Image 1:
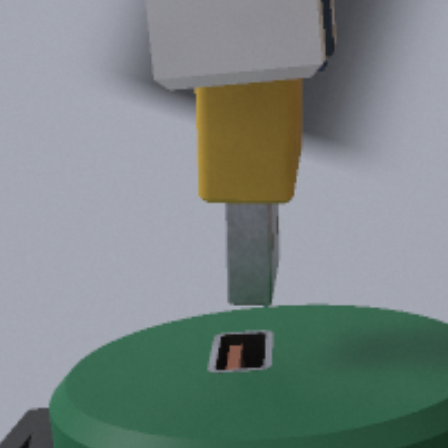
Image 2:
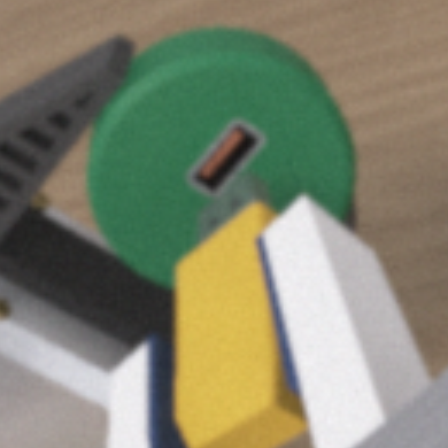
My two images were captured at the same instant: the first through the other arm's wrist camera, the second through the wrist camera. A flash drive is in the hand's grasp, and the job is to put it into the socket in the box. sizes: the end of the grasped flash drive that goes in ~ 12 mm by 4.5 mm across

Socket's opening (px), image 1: [241, 350]
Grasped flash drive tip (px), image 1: [254, 282]
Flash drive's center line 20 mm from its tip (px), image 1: [251, 100]
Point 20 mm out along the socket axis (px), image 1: [224, 171]
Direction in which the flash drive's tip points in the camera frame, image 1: [0.04, 0.95, 0.32]
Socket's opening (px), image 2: [225, 159]
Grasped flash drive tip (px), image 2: [232, 198]
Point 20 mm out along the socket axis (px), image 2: [238, 217]
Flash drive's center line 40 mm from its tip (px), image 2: [246, 396]
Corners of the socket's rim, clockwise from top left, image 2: [237, 122], [261, 139], [214, 194], [190, 178]
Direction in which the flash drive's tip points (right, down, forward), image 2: [0.04, -0.53, 0.85]
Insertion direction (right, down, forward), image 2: [0.00, -0.36, 0.93]
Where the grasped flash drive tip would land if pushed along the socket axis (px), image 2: [227, 175]
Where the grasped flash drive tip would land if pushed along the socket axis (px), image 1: [261, 355]
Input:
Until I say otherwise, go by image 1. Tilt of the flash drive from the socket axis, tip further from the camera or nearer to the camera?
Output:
Further
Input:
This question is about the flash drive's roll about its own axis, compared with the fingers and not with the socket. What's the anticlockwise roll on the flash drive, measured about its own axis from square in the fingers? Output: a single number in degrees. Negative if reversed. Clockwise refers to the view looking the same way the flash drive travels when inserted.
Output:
0
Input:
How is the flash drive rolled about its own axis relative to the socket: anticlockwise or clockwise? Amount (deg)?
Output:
Clockwise, 4°
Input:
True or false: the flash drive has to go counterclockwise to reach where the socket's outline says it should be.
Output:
True.
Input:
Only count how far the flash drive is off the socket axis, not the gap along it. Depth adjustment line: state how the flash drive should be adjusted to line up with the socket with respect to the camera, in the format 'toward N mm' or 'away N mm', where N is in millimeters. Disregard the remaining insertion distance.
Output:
away 2 mm
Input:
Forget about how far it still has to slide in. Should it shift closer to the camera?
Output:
No
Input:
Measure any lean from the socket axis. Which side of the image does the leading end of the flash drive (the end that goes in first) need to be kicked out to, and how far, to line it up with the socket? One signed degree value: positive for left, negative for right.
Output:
-4°
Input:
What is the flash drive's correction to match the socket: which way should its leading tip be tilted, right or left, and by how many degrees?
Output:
Right, 4 degrees
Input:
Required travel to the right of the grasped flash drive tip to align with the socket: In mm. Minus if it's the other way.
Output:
-2
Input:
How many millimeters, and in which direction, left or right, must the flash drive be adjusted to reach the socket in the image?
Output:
2 mm, left
